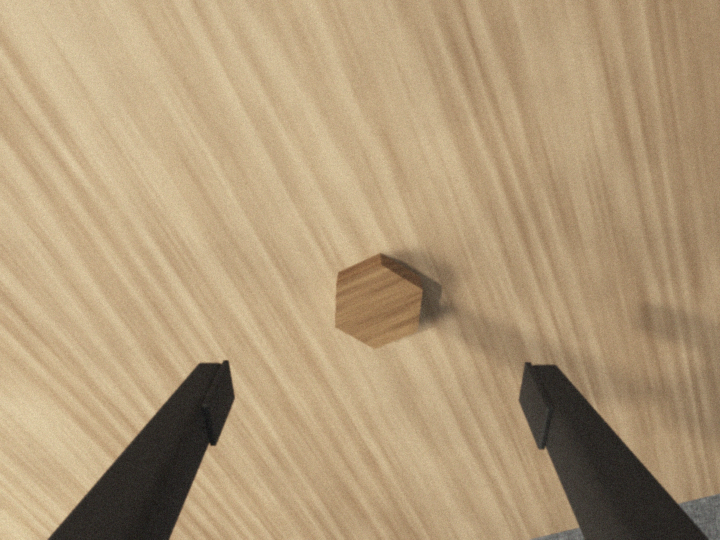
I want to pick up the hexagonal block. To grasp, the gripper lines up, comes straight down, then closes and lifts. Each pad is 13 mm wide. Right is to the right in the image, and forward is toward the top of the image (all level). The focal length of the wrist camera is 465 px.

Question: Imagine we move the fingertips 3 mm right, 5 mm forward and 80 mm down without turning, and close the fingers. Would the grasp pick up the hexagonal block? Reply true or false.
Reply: false

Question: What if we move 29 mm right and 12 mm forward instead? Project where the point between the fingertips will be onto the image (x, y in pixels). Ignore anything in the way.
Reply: (487, 345)

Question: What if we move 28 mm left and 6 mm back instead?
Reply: (273, 394)

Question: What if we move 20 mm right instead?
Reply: (447, 381)

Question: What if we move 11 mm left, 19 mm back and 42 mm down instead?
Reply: (345, 348)

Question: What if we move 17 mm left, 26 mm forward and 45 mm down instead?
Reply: (326, 230)

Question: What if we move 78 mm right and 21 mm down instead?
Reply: (627, 341)

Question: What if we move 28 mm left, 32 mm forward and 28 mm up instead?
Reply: (233, 339)

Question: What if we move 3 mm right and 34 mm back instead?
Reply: (383, 470)
